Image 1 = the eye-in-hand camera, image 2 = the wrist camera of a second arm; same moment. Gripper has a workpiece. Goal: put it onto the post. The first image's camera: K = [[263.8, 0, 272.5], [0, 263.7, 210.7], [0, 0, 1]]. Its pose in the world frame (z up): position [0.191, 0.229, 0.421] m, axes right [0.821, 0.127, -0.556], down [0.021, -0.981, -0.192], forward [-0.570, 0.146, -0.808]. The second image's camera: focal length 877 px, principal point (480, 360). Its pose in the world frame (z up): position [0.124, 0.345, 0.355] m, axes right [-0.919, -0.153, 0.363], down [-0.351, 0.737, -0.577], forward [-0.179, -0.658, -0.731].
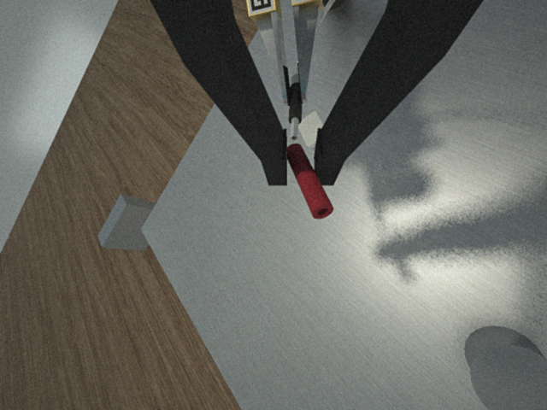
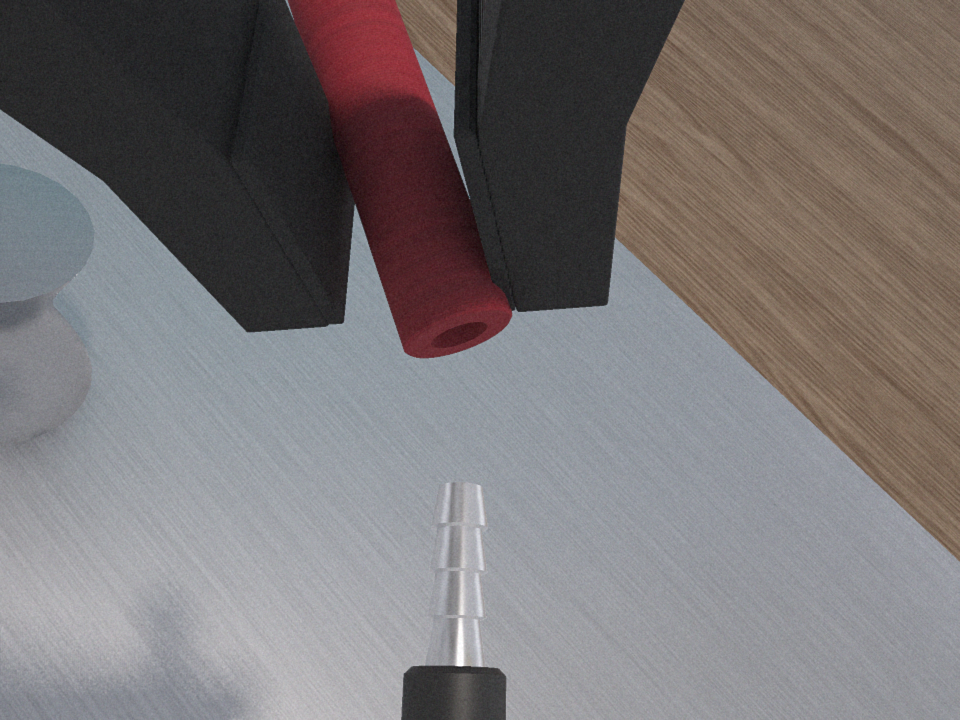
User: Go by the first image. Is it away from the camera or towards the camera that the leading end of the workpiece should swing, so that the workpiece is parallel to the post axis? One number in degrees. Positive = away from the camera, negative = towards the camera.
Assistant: -9
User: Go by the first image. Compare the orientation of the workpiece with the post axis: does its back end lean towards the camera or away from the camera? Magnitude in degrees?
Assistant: towards, 9 deg
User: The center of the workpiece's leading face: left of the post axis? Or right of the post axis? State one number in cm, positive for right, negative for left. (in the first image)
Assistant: 0.0
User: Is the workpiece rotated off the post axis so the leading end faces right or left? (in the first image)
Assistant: left
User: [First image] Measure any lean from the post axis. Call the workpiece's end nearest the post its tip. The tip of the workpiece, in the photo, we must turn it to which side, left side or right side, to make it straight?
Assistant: right
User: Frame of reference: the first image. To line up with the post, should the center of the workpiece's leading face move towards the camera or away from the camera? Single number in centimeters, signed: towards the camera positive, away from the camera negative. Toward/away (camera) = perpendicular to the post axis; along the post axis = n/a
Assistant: -0.3
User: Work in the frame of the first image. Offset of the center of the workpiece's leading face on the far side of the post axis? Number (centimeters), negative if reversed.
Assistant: -0.3
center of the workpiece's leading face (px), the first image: (293, 150)
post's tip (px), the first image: (294, 138)
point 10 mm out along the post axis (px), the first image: (293, 149)
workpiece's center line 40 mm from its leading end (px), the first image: (317, 199)
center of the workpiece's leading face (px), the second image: (459, 335)
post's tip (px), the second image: (460, 487)
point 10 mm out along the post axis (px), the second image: (463, 385)
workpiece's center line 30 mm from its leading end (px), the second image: (367, 75)
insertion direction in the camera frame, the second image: [-0.02, 0.93, -0.37]
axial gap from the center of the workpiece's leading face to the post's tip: 1.4 cm
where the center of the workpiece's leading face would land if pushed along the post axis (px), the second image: (454, 478)
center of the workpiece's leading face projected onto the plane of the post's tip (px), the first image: (294, 133)
